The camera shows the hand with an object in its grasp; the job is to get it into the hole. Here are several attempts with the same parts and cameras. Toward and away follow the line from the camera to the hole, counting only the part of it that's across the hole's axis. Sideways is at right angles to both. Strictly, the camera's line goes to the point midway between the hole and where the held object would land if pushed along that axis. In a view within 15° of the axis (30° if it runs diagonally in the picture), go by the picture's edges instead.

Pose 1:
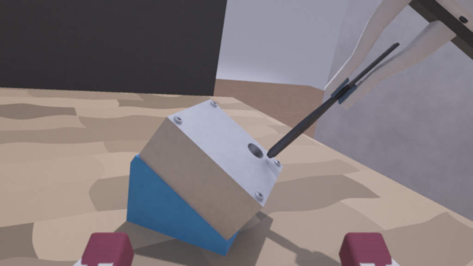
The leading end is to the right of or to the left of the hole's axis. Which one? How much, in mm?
10.1 mm right
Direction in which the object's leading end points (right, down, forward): [-0.66, 0.64, 0.38]

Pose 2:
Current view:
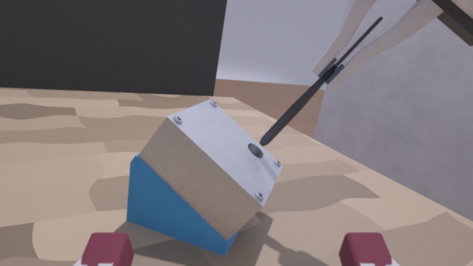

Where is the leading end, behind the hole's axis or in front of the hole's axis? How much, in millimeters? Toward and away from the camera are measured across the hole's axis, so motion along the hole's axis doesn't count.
0.0 mm

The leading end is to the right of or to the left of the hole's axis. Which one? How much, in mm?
0.0 mm
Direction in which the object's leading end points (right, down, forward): [-0.61, 0.69, 0.38]

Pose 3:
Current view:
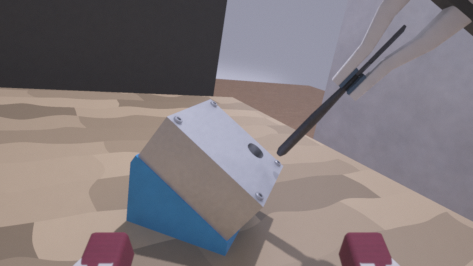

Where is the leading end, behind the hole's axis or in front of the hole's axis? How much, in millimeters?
2.0 mm in front

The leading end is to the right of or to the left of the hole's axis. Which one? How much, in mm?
14.5 mm right
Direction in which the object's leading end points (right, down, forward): [-0.61, 0.69, 0.38]

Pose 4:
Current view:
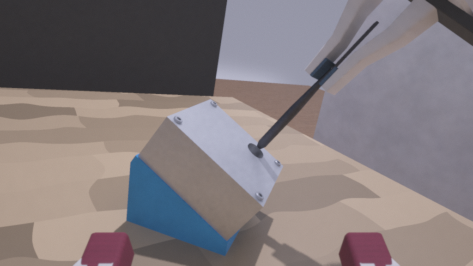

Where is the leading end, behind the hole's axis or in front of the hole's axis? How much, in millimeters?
0.1 mm behind

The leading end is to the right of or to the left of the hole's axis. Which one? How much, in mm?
0.0 mm
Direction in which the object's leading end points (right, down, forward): [-0.61, 0.69, 0.39]

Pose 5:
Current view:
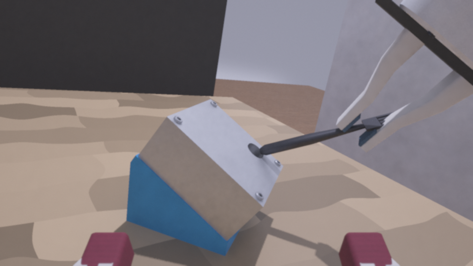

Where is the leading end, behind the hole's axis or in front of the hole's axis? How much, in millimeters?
2.8 mm behind

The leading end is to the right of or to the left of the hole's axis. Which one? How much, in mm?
3.1 mm right
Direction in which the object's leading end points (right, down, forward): [-0.93, 0.25, 0.26]

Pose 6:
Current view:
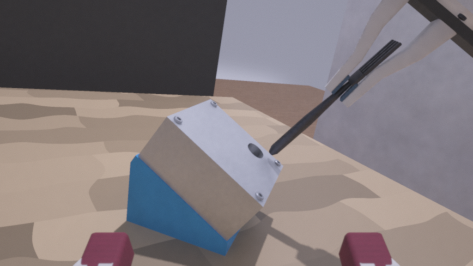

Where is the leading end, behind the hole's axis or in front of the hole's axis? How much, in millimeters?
6.7 mm behind

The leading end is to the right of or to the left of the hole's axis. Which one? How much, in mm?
9.6 mm right
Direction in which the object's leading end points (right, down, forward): [-0.66, 0.64, 0.38]

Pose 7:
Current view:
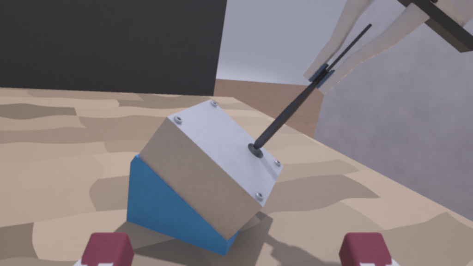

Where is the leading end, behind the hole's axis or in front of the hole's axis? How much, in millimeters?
2.0 mm behind

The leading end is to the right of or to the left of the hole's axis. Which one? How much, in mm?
1.8 mm left
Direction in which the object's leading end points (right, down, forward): [-0.61, 0.69, 0.38]

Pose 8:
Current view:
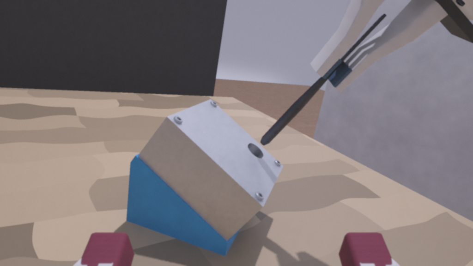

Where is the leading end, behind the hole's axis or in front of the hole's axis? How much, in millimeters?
2.6 mm in front

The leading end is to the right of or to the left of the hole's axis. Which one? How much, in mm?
0.1 mm left
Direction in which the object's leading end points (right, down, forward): [-0.61, 0.69, 0.39]
